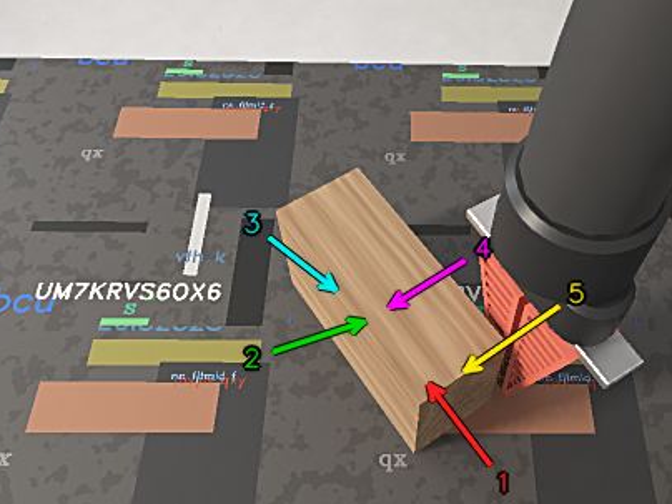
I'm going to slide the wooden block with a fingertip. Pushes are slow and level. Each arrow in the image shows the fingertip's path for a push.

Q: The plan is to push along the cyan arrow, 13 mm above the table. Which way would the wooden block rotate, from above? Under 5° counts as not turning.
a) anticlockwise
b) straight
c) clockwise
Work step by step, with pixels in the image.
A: The push goes from (270, 238) to (334, 289).
In the image, it goes mostly right.
The center of mass is at (385, 309). Projected to the push's height, it's at (385, 329).
The push's line passes through the center of mass.
Pushing right, through the center of mass, slides it with almost no turn.
Answer: b
